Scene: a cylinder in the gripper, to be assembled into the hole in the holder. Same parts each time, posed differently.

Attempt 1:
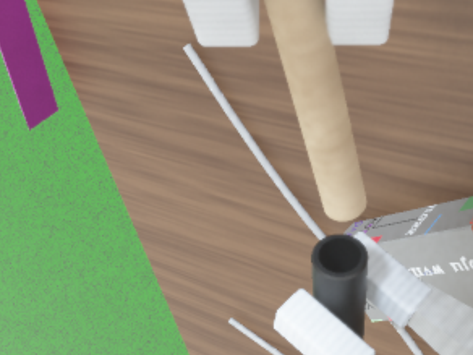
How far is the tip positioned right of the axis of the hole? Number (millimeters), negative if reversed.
0.8
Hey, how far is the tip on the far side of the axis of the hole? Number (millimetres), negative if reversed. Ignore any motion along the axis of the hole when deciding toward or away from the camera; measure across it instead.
-4.6

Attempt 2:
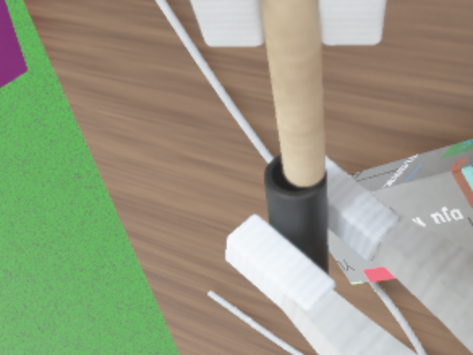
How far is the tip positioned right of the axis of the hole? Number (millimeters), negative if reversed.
1.5
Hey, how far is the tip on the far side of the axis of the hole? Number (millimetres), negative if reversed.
0.2

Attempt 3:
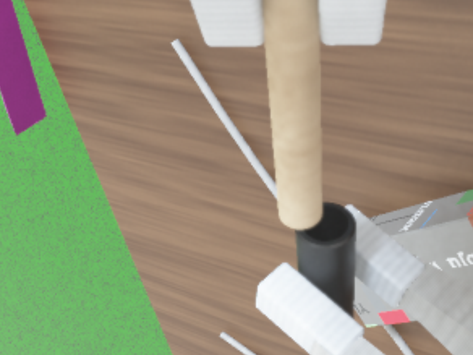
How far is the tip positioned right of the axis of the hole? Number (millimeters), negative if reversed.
-3.8
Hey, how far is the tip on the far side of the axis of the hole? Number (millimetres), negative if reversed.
-4.6

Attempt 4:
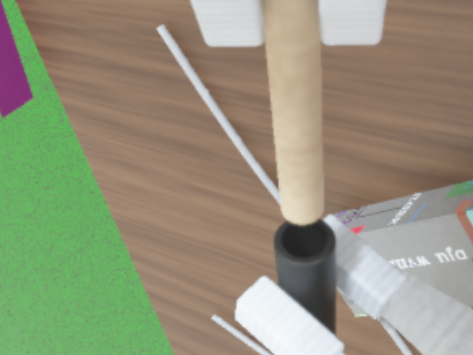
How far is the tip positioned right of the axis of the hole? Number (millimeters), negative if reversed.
0.0
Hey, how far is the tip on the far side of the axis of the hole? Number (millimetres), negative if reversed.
0.0

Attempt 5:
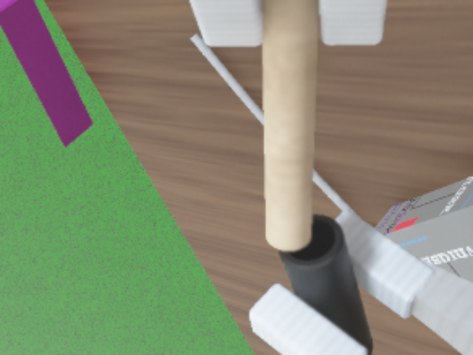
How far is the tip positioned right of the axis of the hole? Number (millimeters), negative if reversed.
-2.8

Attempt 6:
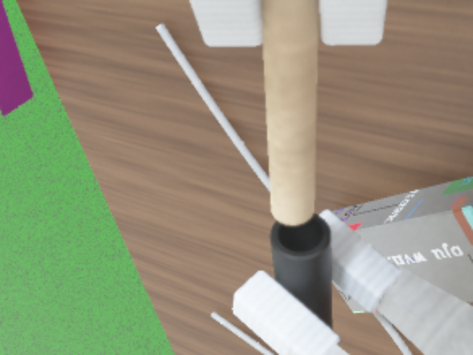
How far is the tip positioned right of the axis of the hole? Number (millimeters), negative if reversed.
-0.9
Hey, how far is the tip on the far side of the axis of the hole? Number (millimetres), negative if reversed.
-2.1

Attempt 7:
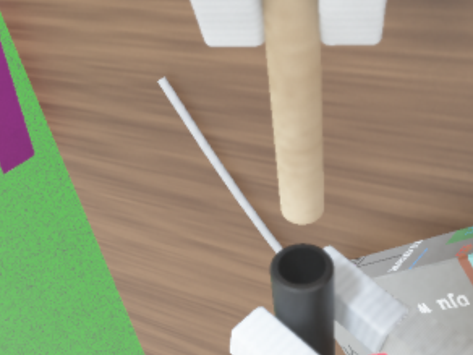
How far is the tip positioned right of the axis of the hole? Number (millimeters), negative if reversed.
0.6
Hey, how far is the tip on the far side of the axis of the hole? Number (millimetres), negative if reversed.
4.9

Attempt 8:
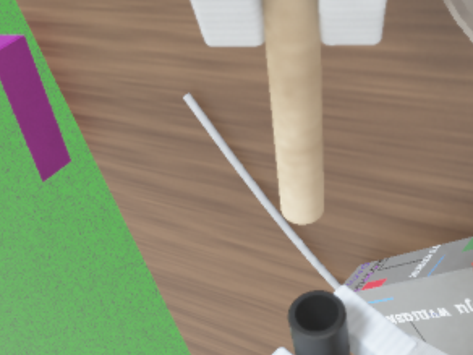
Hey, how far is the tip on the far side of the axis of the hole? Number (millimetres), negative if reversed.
4.7
